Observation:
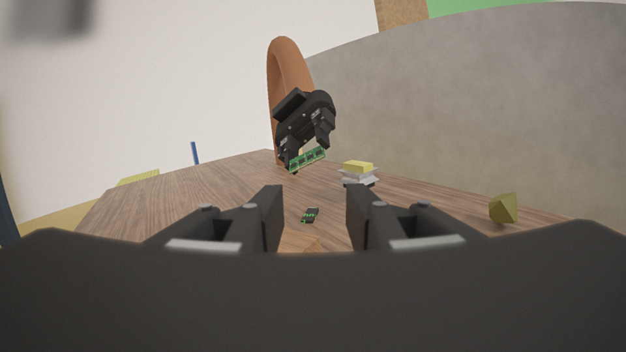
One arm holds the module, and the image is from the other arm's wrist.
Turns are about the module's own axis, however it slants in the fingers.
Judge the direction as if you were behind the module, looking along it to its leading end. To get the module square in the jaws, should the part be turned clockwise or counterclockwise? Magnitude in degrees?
clockwise, 13.9 degrees
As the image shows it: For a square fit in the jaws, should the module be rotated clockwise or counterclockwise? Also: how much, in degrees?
counterclockwise, 13.9 degrees
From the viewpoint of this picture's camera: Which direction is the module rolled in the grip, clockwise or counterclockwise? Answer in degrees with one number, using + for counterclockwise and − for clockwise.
-13.9
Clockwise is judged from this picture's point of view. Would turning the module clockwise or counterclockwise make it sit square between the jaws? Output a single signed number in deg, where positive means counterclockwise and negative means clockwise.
13.9
